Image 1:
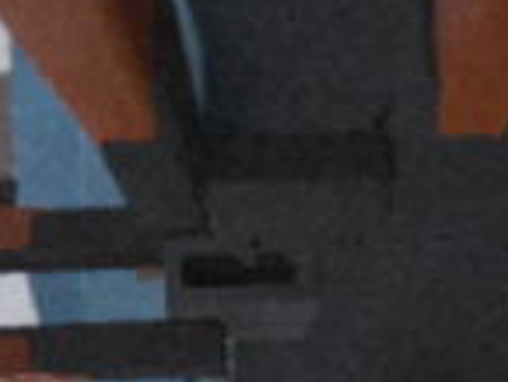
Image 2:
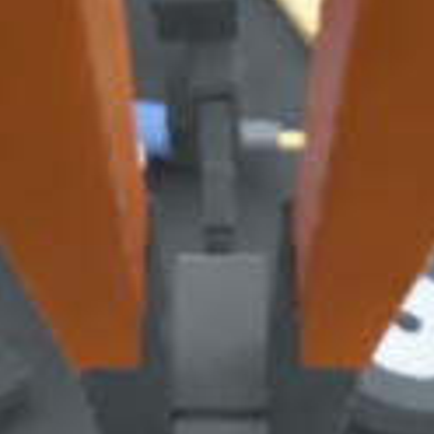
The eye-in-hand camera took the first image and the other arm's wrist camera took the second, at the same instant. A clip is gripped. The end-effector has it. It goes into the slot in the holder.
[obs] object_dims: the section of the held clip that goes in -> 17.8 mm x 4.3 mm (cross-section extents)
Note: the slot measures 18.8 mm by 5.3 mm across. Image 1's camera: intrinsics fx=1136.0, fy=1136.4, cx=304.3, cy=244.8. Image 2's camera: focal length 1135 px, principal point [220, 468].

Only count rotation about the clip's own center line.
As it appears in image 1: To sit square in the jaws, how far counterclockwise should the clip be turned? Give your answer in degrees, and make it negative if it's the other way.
0.0

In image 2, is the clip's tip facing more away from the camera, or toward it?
toward

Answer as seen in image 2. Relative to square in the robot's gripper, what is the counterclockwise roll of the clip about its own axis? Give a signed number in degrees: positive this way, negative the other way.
0.0
